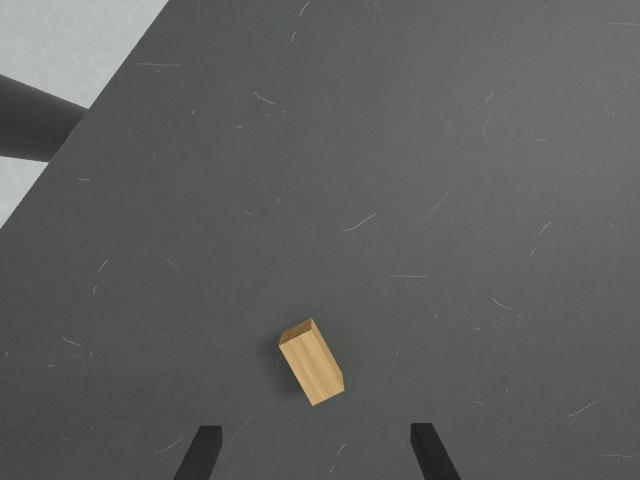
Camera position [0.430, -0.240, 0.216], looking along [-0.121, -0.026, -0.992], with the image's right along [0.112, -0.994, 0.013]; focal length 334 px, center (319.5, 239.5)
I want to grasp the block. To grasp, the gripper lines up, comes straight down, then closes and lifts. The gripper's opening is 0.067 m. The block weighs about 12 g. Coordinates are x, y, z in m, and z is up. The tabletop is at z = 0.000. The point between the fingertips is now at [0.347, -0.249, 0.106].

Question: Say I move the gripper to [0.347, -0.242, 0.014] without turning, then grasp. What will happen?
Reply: It slips out as the fingers close.
